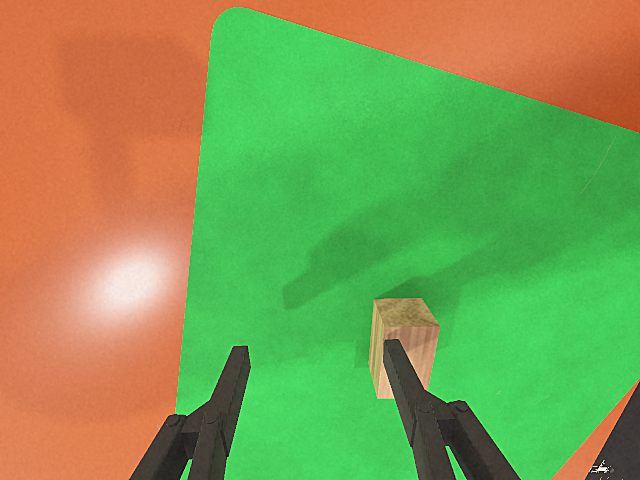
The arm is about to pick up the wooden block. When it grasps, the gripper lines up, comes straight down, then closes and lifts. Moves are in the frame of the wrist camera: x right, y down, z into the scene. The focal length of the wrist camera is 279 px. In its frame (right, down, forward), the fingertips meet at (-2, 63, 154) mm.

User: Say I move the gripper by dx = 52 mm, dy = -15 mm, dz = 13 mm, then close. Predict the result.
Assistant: It's held firmly, and lifts cleanly.

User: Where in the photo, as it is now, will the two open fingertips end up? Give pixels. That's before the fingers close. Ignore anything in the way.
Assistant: (342, 323) and (465, 318)

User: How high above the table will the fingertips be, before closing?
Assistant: 15 mm
